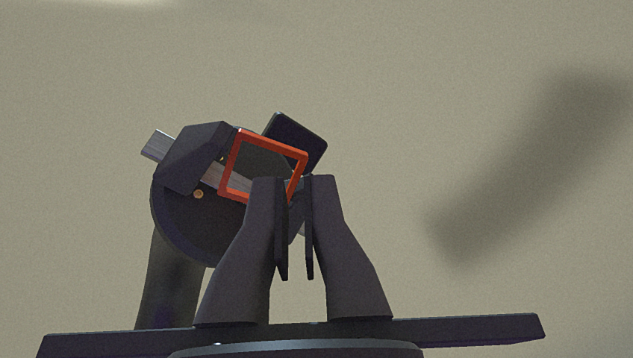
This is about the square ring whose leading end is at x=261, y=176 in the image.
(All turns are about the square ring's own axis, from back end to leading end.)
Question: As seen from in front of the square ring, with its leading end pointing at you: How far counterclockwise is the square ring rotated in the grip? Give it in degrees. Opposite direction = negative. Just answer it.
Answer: 13
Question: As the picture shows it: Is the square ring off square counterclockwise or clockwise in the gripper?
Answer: Counterclockwise
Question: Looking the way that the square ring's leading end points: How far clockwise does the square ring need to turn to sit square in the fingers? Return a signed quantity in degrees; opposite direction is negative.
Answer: -13
